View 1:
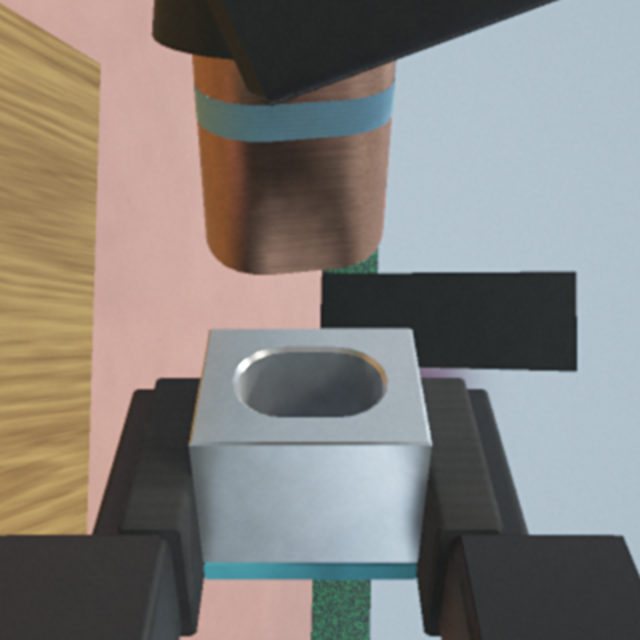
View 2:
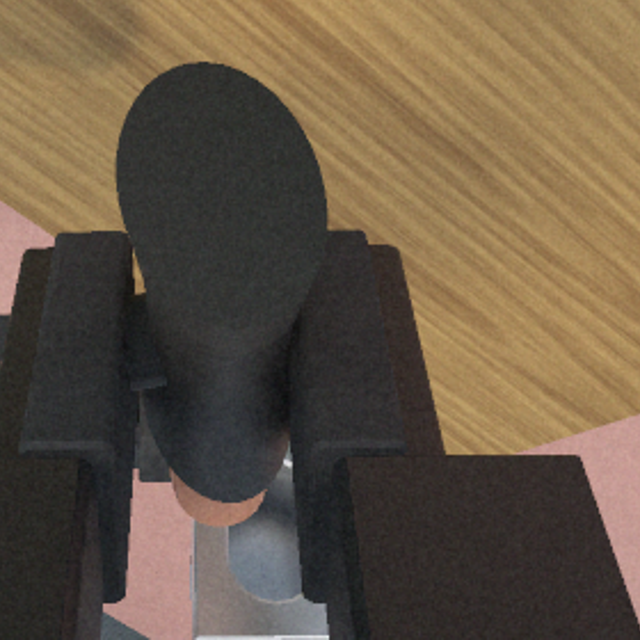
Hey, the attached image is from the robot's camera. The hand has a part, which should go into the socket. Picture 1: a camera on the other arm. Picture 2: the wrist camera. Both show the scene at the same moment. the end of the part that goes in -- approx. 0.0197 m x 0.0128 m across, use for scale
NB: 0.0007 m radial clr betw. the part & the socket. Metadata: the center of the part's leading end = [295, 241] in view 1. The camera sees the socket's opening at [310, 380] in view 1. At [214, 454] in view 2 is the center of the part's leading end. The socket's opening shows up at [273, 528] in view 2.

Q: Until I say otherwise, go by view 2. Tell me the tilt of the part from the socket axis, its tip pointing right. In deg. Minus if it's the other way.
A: 1
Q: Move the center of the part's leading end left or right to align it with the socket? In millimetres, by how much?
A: 10.4 mm right
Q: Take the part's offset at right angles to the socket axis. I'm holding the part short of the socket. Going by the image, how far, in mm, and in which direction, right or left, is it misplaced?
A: 10.4 mm, left
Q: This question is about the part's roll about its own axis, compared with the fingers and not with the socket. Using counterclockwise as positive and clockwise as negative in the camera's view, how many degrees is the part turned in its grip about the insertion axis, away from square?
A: +12°
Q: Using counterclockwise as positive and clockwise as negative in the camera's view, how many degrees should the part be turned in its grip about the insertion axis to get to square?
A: -12°
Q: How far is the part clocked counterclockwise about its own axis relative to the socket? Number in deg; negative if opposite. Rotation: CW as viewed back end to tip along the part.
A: 11
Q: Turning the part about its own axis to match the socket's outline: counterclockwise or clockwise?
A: Clockwise
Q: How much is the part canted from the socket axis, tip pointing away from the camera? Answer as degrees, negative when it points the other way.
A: 1
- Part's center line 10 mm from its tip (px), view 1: [295, 160]
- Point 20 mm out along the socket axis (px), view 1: [310, 263]
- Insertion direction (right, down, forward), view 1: [0.00, 0.82, 0.57]
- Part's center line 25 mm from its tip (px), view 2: [215, 386]
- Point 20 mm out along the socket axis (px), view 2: [284, 488]
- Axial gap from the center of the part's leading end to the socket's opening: 29.5 mm
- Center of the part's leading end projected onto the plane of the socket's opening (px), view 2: [208, 517]
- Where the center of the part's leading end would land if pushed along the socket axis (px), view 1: [297, 431]
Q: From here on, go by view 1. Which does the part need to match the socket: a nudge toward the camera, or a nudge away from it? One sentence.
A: It needs a nudge away from the camera.
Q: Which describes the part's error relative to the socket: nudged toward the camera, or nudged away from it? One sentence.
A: It's nudged toward the camera.
